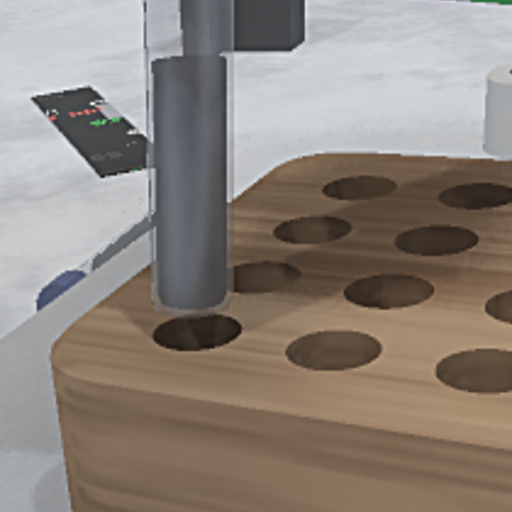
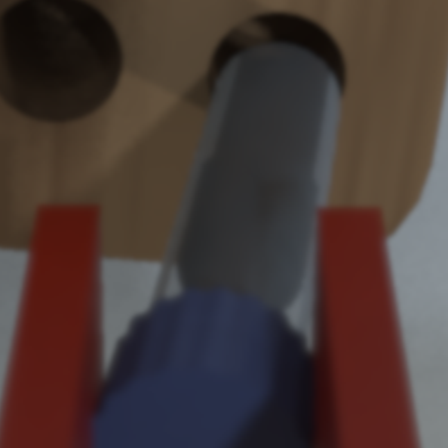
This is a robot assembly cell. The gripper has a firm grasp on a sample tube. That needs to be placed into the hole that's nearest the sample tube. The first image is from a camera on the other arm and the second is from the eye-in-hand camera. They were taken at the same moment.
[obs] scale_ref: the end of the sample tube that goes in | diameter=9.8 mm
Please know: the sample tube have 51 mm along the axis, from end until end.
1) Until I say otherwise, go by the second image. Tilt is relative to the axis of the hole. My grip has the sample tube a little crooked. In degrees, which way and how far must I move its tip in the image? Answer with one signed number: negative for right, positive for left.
6.4°
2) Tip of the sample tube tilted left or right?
Right
